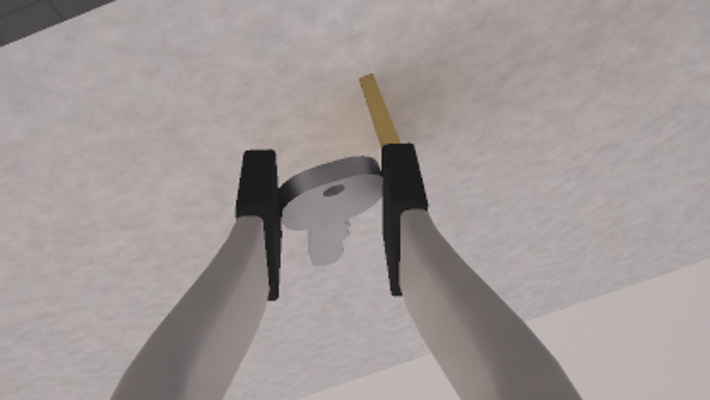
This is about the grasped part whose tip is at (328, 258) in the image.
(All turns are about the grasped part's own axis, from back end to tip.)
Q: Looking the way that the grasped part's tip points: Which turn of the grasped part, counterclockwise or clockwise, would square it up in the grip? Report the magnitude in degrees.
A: Clockwise, 16°

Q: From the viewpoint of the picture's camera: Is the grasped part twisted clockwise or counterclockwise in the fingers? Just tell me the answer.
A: Counterclockwise

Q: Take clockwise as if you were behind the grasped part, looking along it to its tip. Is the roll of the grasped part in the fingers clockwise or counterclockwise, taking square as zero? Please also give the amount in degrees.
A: Counterclockwise, 16°

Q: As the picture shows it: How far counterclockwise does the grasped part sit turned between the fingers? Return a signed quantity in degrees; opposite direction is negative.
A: 16

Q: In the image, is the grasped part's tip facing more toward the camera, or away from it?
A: Away
